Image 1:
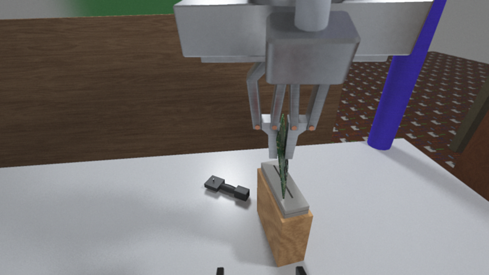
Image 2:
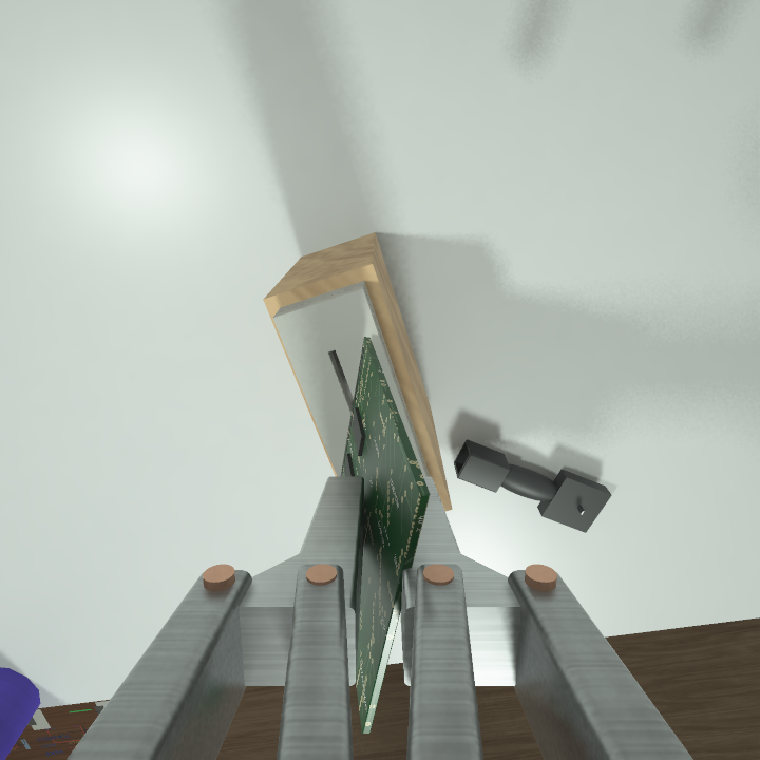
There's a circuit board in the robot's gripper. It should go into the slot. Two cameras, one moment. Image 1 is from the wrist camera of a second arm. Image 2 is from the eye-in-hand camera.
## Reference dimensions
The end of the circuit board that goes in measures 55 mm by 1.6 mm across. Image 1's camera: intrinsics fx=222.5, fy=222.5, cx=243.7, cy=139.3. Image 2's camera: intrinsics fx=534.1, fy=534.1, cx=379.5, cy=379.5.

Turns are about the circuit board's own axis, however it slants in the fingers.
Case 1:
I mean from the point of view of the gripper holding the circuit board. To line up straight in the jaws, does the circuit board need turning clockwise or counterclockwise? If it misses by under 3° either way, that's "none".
counterclockwise
